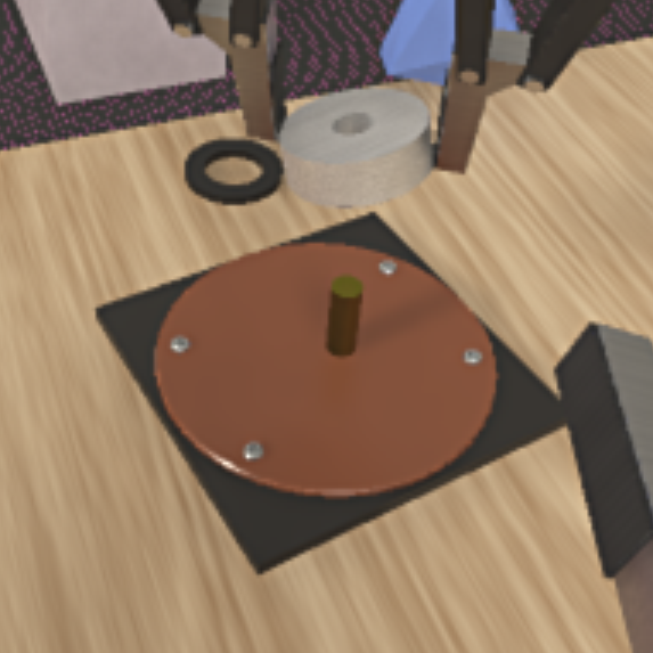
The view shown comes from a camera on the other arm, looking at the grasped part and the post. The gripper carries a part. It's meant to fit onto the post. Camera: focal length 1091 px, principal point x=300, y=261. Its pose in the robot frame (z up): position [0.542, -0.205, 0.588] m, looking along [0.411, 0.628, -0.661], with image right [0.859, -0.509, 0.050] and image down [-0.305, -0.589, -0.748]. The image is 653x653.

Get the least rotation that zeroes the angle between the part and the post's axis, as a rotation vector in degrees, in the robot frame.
[12, 8, 0]

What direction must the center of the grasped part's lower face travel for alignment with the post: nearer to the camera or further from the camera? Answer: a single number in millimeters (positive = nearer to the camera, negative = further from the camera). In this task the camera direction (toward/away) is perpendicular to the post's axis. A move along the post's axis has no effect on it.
1.5

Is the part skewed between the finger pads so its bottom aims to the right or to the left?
right

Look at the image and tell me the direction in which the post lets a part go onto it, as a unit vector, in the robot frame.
[0.00, 0.00, -1.00]

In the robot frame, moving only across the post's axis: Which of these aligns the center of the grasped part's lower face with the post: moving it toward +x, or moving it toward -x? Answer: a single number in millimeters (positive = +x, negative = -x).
-0.9

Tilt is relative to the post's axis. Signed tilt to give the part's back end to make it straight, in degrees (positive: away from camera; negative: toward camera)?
-5°

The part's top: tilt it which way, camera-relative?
Toward the camera.

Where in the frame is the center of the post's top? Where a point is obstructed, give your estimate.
x=347, y=286

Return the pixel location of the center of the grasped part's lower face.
x=360, y=167

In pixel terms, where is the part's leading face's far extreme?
x=365, y=130

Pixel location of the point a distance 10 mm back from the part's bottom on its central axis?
x=355, y=136

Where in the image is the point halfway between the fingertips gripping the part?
x=358, y=141

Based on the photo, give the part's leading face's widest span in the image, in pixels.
149

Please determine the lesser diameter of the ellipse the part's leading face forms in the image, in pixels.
75

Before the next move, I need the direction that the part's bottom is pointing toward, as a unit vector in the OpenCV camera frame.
[0.17, 0.81, 0.57]

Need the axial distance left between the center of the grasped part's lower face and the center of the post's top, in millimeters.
44.1

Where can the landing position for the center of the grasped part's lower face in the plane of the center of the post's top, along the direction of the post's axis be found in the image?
x=347, y=283

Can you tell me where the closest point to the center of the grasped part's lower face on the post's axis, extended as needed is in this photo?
x=359, y=170
